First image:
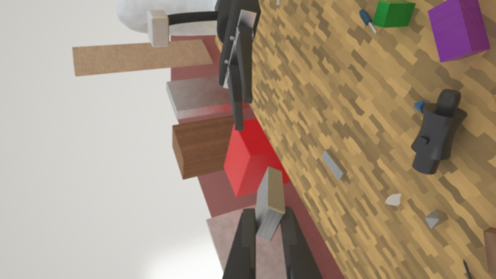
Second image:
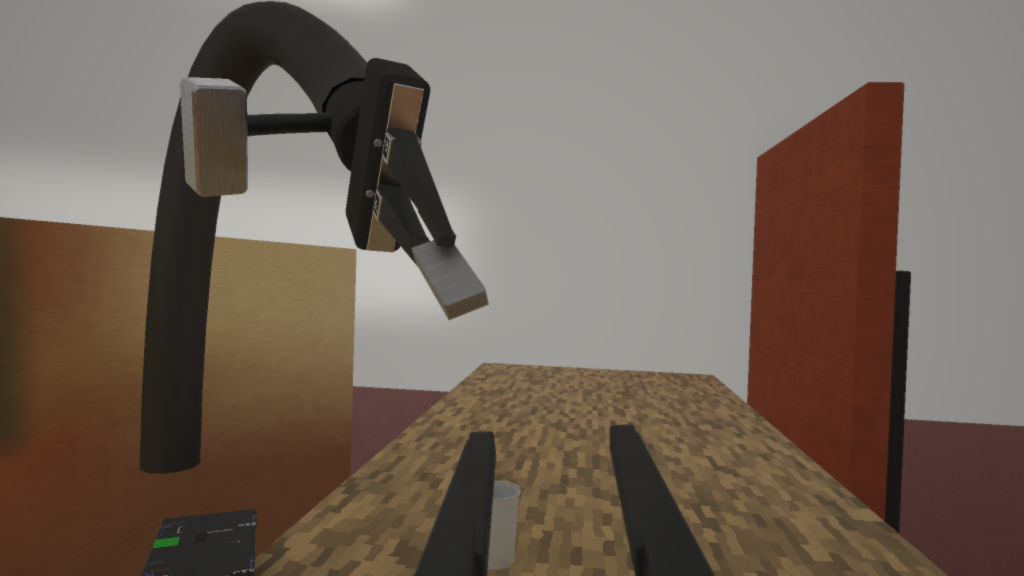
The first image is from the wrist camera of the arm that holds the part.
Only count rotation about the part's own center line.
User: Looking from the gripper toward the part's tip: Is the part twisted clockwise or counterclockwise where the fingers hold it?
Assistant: clockwise
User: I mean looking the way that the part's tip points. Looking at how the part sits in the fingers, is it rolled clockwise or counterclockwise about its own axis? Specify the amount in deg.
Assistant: clockwise, 25.6°
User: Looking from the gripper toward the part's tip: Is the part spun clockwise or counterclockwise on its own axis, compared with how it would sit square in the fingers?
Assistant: clockwise
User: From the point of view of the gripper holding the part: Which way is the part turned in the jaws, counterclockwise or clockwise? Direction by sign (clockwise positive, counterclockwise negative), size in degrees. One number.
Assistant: 25.6
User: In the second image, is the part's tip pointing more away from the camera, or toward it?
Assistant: toward
